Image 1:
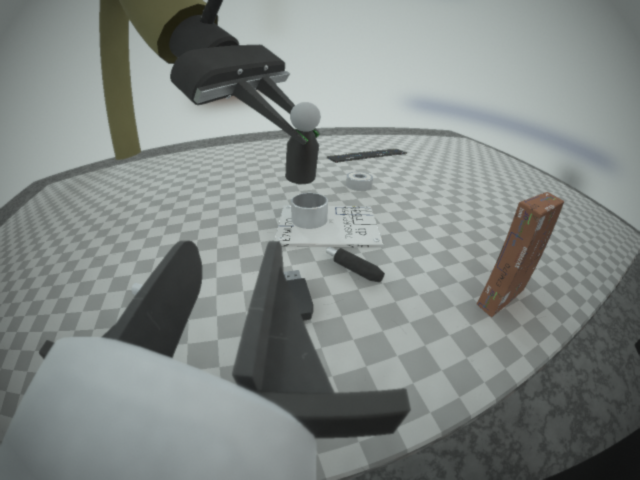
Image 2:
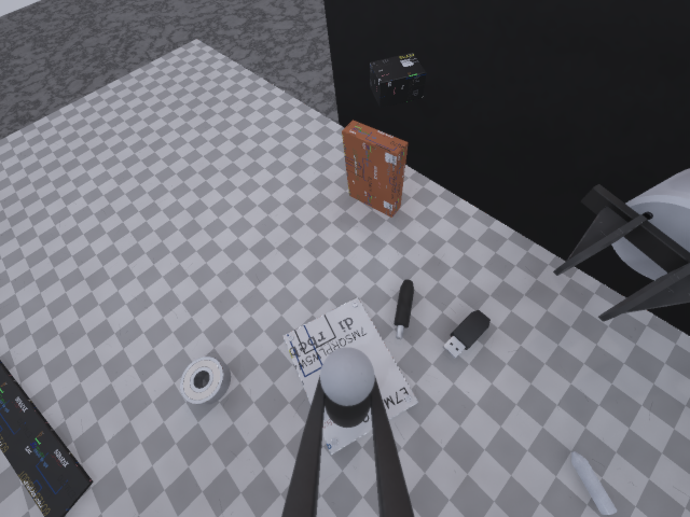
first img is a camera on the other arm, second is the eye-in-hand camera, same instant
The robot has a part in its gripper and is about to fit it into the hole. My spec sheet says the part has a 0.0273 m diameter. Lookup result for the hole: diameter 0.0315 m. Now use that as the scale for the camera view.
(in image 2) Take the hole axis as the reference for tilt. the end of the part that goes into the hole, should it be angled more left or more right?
right
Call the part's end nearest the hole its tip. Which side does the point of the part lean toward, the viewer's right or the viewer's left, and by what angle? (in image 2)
The viewer's left, 5°
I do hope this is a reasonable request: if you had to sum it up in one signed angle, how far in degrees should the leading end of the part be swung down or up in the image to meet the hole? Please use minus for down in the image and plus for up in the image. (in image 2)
+9°
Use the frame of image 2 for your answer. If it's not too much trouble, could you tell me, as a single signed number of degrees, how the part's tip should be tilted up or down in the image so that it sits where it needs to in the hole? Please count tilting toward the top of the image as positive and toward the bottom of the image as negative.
+9°
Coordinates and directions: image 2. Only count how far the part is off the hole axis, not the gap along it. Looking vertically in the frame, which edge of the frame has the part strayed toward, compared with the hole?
The bottom edge
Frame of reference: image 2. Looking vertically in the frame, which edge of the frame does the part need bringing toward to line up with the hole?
The top edge
